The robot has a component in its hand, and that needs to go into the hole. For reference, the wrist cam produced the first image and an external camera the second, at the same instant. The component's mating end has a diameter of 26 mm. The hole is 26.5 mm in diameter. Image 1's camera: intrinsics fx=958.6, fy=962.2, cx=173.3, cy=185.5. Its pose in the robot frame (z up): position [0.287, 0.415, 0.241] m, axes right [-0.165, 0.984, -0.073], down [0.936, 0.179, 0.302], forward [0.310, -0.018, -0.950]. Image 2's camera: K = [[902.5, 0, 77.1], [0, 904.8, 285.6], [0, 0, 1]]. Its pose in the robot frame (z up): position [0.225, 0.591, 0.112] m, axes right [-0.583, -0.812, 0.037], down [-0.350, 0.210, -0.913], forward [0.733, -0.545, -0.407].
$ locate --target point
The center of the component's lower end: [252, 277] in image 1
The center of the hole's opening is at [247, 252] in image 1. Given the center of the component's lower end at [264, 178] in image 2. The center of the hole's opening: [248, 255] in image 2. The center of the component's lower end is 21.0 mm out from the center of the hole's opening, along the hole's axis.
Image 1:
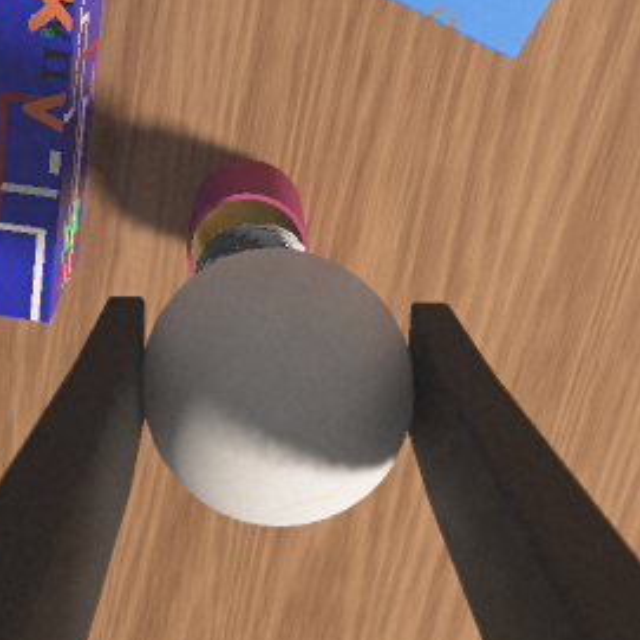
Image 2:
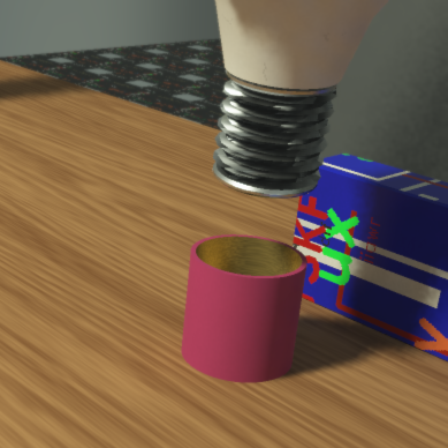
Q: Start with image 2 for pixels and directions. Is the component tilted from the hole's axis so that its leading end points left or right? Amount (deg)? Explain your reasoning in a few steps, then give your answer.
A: Leading end at [264, 178]
30 mm back along its center line: [285, 53]
If it were straight, that would be at [280, 50]
The difference has a component of 5.3 px right
At about 4.54 px/mm, that's 5.3 / 4.54 = 1.2 mm
Its rear end leans asin(1.2 / 30) = 2° that way, so its leading end points left
Final answer: Left, 2°

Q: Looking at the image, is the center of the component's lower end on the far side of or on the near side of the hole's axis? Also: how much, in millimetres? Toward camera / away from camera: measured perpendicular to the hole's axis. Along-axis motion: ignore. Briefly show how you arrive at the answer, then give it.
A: Image 2: leading end at [264, 178], hole at [248, 255]
Image 1: leading end at [252, 277], hole at [247, 252]
Let g be the gap along the axis, d the offset away from image 2's camera, and s the offset to the right in image 2
s ≈ 1.5 mm
In image 2 it looks 18.7 mm out along the axis: 0.93 g + 0.36 d = 18.7
In image 1 it looks 1.2 mm across the axis (right is positive): -0.86 d - 0.51 s = 1.2
Solving: g = 21.0 mm, d = -2.3 mm
Final answer: Near side, 2.3 mm

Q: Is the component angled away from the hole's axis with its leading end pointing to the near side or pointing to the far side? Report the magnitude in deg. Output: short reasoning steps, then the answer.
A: If it were straight, the component would be seen about 74° from end-on
It's seen about 68° from end-on
Its rear end leans 74 - 68 = 6° to the near side, so its leading end points to the far side
Final answer: Far side, 6°

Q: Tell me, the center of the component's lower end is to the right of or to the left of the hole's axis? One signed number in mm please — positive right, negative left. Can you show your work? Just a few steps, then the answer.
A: Leading end at [264, 178], hole at [248, 255]
Gap along the axis ≈ 21.0 mm
Pushed straight in, it lands at [254, 259]
Its miss has a component of 6.1 px right
Scale that way ≈ 4.06 px/mm
Offset = 6.1 / 4.06 = 1.5 mm
Final answer: 1.5
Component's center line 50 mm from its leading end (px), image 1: [273, 373]
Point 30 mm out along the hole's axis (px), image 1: [247, 305]
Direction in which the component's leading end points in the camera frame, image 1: [0.01, -0.22, 0.97]
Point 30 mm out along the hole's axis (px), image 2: [262, 138]
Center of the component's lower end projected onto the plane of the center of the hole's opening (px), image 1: [252, 242]

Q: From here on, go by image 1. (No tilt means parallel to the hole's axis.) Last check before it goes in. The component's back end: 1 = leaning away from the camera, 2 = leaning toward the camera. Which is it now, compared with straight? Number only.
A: 2

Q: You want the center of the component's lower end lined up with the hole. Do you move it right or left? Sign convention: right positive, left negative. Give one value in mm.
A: -1.2
